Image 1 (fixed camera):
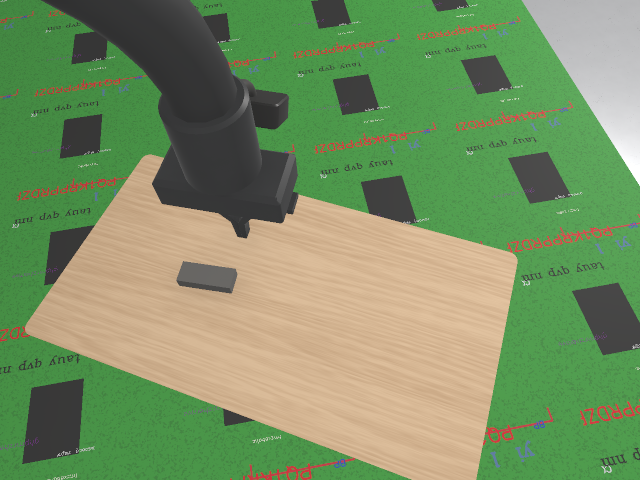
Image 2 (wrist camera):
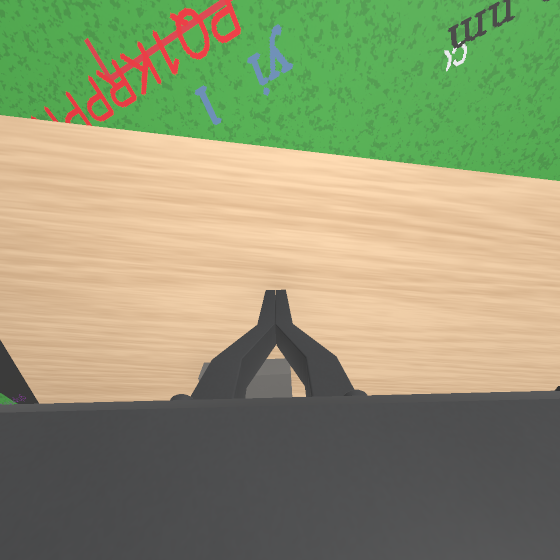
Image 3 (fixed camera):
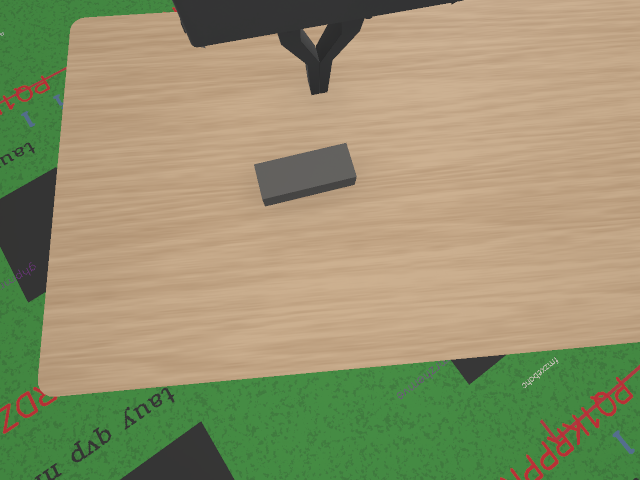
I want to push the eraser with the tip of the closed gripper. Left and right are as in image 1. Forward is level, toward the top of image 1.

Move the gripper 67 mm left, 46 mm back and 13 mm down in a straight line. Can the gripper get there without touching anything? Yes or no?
No
